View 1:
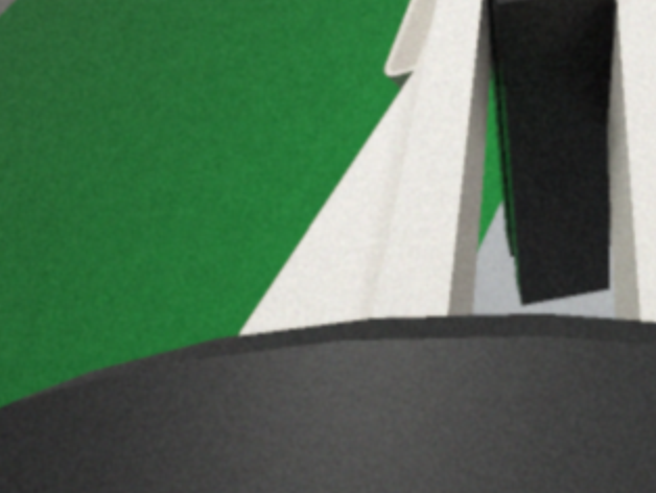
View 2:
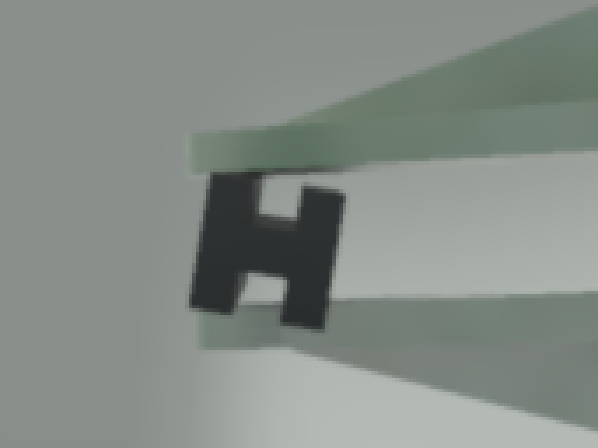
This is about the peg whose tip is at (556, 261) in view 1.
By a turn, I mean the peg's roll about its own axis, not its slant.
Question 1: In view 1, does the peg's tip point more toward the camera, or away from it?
Away
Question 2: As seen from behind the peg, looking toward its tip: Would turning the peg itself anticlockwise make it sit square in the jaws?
No
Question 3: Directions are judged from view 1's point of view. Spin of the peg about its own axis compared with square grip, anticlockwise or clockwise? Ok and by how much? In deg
Anticlockwise, 12.5°
